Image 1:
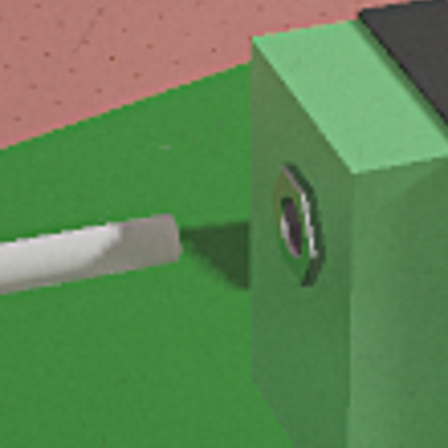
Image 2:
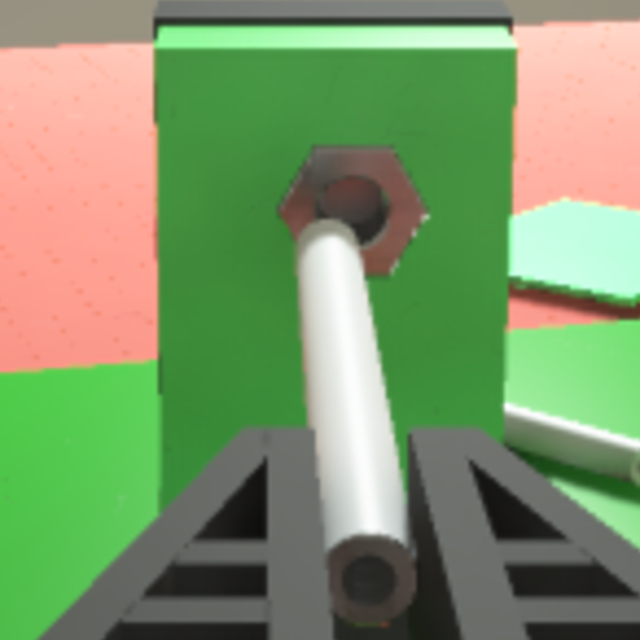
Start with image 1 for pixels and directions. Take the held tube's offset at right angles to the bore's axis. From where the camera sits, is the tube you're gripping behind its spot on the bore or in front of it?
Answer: Behind

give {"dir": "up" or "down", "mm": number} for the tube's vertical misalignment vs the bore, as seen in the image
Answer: {"dir": "up", "mm": 1.7}

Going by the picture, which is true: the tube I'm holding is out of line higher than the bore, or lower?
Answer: higher

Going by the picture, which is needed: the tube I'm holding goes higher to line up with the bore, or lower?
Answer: lower
